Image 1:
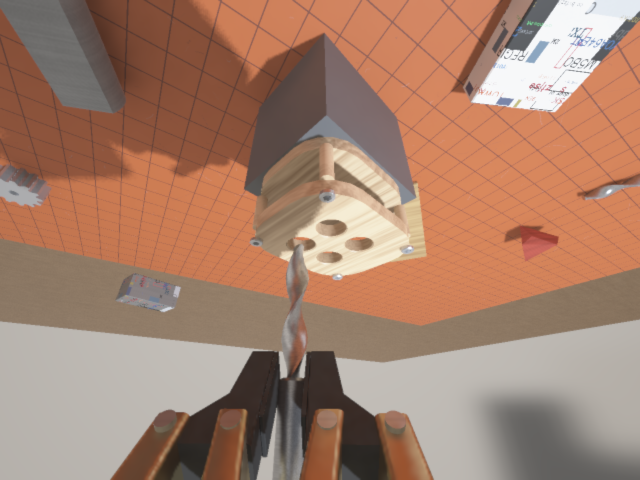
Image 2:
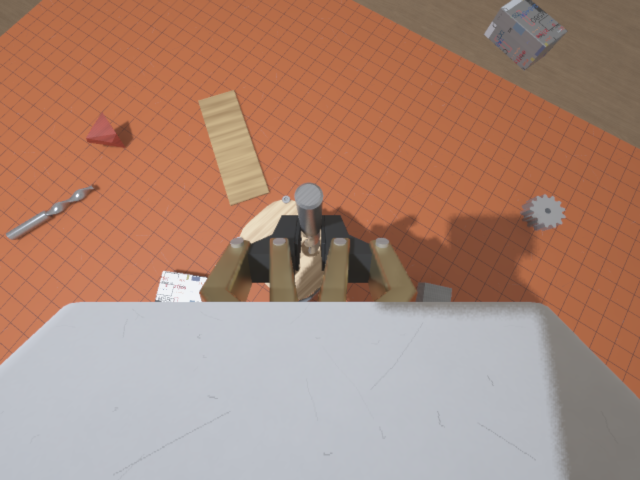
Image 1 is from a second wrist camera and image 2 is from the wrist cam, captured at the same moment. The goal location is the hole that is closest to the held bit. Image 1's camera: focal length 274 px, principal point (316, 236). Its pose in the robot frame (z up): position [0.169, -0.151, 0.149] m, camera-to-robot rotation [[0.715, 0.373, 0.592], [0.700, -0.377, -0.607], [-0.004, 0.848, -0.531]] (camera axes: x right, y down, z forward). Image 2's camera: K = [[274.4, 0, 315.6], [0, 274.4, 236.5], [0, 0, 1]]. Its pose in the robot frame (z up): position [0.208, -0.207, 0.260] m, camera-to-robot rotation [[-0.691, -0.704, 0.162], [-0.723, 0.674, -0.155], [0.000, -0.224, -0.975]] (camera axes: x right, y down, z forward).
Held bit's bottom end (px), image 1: (298, 249)
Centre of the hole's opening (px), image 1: (301, 245)
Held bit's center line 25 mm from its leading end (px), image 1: (296, 308)
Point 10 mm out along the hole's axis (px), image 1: (300, 266)
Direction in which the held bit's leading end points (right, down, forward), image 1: [0.00, -0.85, 0.53]
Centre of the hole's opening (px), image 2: (310, 247)
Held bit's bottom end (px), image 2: (312, 247)
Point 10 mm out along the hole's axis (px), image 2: (310, 244)
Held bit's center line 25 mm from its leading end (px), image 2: (311, 238)
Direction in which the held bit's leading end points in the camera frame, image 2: [0.00, 0.22, 0.97]
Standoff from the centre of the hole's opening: 2.3 mm
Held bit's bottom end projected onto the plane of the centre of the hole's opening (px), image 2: (312, 247)
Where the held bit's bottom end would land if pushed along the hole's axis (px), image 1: (298, 244)
